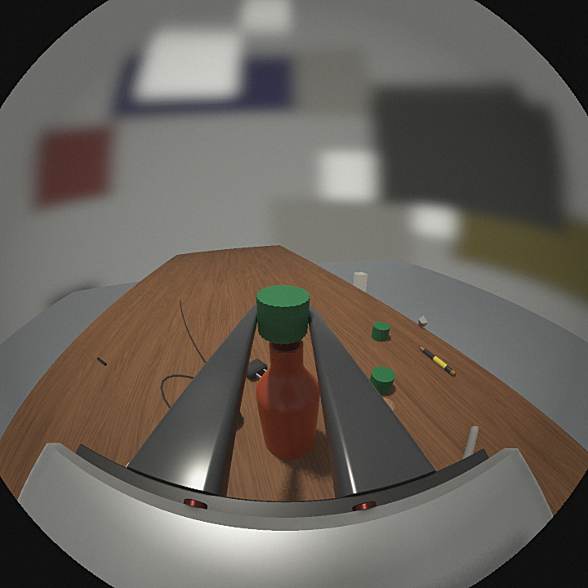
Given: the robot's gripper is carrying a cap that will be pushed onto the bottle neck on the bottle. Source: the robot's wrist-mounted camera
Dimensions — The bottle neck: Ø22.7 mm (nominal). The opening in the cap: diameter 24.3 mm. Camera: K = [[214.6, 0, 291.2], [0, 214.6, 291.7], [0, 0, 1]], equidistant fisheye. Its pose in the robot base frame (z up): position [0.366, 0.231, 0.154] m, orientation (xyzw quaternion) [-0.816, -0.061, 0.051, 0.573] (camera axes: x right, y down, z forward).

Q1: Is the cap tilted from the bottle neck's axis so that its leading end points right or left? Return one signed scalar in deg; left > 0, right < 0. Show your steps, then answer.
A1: Leading end at (282, 329)
20 mm back along its center line: (283, 299)
If it were straight, that would be at (281, 299)
The difference has a component of 1.3 px right
At about 1.75 px/mm, that's 1.3 / 1.75 = 0.7 mm
Its tail end leans asin(0.7 / 20) = 2° that way, so its leading end points left
Answer: 2
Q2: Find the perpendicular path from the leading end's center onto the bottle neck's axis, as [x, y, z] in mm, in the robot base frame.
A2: [1.0, 4.1, 0.0]
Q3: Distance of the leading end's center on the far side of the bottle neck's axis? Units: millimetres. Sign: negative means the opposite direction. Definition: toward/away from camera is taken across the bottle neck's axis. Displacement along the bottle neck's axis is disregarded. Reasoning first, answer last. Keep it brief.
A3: Leading end at (282, 329), bottle neck at (286, 343)
Gap along the axis ≈ 12.7 mm
Pushed straight on, it lands at (283, 346)
Its miss has a component of 3.2 px to the near side
Scale that way ≈ 0.85 px/mm
Offset = 3.2 / 0.85 = 3.8 mm
Answer: -3.8
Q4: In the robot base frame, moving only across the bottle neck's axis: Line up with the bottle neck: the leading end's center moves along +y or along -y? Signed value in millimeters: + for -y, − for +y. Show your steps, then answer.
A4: Move right ≈ 1.9 mm, along [0.98, 0.20, 0.00]
Move to the far side ≈ 3.8 mm, along [-0.20, 0.98, 0.00]
y: 1.9 × 0.2 + 3.8 × 0.98 = 4.1 mm
Answer: -4.1
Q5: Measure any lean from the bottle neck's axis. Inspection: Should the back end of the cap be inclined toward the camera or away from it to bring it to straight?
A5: The back end should be inclined 3° away from the camera.
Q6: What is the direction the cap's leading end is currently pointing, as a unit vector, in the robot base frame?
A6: [-0.05, 0.05, -1.00]
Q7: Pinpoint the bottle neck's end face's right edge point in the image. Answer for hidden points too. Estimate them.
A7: (302, 342)
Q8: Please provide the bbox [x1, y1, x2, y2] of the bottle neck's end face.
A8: [269, 334, 302, 352]
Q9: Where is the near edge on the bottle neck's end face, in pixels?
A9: (286, 352)
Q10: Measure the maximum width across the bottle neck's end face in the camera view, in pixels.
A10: 33 px
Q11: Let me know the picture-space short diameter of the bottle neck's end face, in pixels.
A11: 18 px
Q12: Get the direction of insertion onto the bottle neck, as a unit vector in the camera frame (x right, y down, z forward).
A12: [0.01, 0.94, 0.34]
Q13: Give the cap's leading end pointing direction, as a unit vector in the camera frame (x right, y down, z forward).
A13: [-0.03, 0.92, 0.39]
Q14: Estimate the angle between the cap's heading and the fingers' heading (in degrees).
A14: 90°
